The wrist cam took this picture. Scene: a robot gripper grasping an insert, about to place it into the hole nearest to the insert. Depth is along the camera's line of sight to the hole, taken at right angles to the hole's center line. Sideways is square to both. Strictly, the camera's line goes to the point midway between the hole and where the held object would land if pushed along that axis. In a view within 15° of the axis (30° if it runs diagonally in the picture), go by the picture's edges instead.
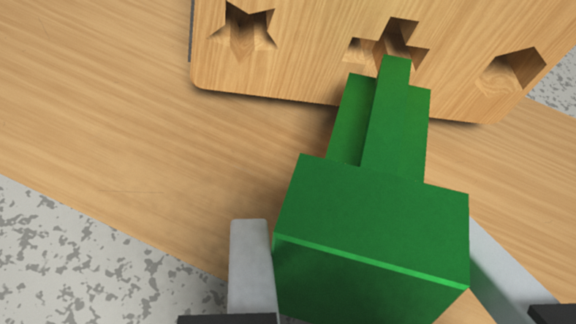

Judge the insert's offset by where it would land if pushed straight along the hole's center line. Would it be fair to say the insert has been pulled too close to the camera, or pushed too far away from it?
pushed
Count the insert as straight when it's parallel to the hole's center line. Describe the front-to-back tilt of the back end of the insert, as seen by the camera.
Leaning toward the camera
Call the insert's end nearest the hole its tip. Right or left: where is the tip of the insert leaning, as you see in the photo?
right
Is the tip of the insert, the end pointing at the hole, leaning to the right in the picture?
Yes
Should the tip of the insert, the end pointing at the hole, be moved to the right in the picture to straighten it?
No
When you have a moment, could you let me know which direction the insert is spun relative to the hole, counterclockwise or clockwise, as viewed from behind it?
Counterclockwise
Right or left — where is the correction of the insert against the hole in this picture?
Right
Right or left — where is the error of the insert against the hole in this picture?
Left
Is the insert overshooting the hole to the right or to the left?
left
